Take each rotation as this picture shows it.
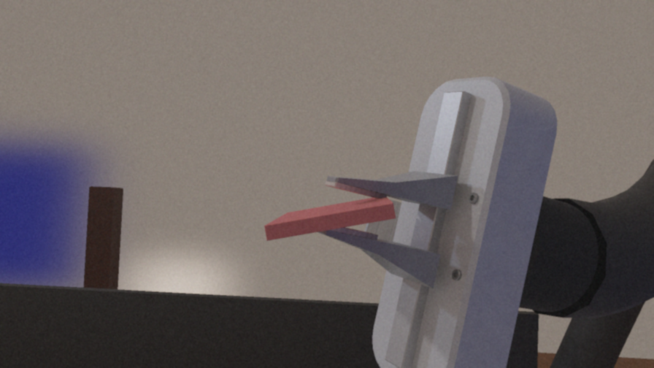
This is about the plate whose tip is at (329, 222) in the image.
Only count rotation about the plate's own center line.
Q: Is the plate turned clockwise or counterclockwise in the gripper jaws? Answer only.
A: counterclockwise
